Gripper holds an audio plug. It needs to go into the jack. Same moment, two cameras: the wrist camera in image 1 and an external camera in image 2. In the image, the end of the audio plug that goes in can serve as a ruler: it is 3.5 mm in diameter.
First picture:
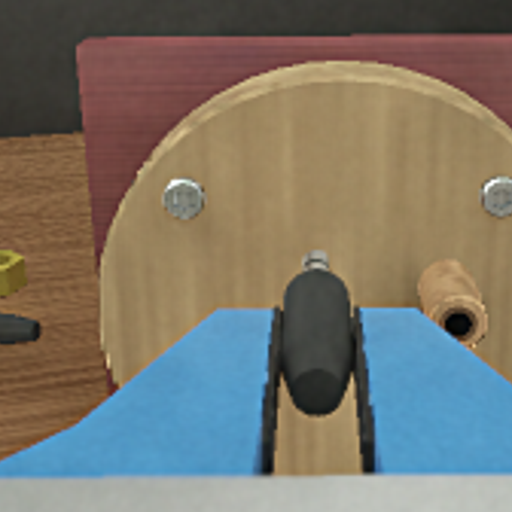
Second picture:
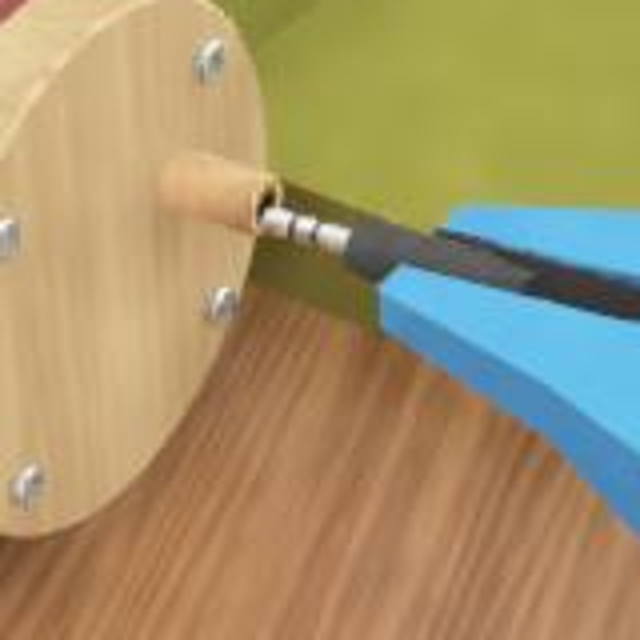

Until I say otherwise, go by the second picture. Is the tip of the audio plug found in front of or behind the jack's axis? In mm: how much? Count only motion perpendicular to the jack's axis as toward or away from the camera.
27 mm in front
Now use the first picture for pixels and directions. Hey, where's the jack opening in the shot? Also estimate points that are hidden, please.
(458, 324)
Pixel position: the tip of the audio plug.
(316, 261)
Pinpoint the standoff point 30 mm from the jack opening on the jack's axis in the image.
(489, 427)
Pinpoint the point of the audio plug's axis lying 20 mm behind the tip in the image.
(316, 319)
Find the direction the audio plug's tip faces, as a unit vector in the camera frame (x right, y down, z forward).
[0.00, -0.34, 0.94]
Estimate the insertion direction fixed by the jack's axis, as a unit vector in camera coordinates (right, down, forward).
[0.00, -0.37, 0.93]
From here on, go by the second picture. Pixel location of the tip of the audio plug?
(267, 218)
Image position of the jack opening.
(265, 206)
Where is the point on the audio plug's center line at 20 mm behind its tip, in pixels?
(399, 257)
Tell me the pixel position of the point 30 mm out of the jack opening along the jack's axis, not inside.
(453, 267)
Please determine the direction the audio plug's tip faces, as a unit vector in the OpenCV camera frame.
[-0.74, -0.30, 0.60]
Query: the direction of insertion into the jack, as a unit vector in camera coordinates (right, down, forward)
[-0.75, -0.33, 0.58]
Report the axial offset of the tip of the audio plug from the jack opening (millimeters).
14
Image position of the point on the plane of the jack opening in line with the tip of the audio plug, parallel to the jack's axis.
(176, 189)
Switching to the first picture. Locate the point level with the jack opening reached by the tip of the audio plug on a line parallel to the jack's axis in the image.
(316, 225)
